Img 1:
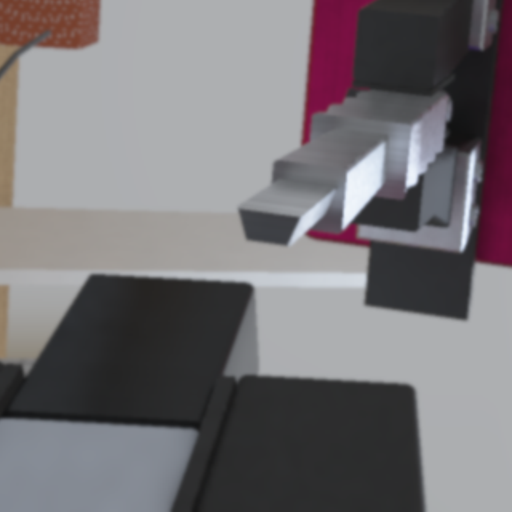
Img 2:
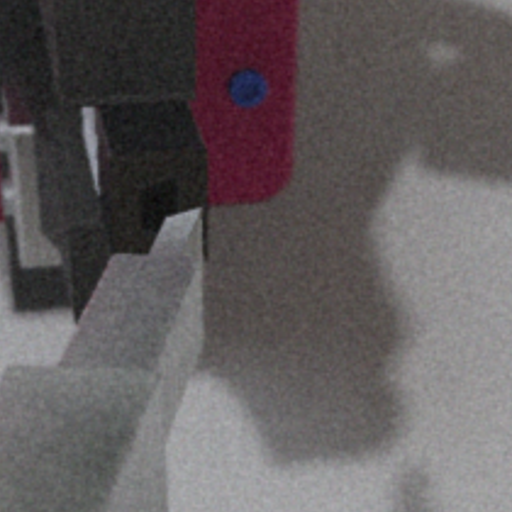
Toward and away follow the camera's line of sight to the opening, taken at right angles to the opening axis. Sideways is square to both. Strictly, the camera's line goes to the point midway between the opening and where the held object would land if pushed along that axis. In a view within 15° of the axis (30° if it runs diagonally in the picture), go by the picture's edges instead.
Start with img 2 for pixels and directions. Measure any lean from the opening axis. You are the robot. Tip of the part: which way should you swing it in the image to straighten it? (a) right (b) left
b
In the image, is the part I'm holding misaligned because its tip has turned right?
Yes
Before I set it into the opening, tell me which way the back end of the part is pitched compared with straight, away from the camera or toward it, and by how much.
Toward the camera by 11.7°
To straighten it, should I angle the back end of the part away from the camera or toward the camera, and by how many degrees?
Away from the camera, 11.7 degrees
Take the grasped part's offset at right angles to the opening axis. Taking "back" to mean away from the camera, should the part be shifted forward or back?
back
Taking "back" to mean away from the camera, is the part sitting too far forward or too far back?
too far forward
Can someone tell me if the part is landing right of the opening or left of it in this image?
It's landing right of it.
